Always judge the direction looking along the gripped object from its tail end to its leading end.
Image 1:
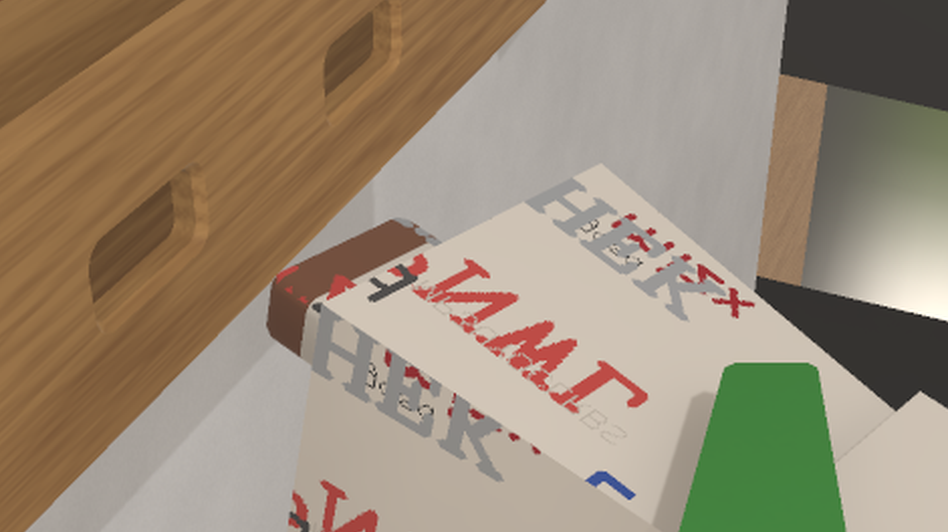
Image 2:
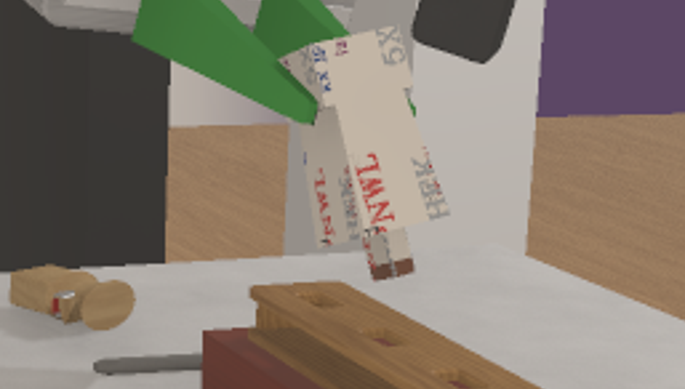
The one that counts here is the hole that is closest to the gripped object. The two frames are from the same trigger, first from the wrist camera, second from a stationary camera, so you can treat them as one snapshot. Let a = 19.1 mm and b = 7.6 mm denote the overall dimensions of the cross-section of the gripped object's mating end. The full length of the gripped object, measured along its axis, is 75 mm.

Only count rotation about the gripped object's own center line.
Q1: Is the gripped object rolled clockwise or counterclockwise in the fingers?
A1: clockwise
